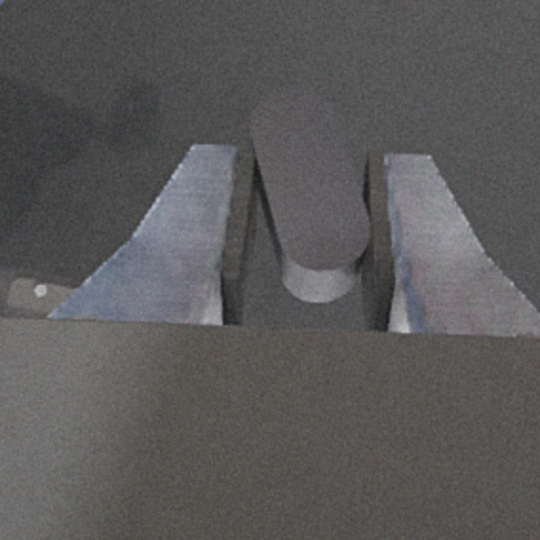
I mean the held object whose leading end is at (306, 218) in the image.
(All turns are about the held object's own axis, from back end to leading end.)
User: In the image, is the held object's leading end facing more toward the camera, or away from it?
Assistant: away
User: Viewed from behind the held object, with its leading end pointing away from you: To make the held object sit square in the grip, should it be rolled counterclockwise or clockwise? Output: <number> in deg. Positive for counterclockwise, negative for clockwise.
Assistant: -17
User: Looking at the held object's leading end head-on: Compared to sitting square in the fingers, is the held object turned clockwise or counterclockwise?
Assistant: clockwise
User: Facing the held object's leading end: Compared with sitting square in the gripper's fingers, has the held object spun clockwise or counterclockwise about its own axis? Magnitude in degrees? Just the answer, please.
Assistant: clockwise, 17°
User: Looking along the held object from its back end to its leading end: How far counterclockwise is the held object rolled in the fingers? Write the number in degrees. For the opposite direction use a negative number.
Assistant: 17
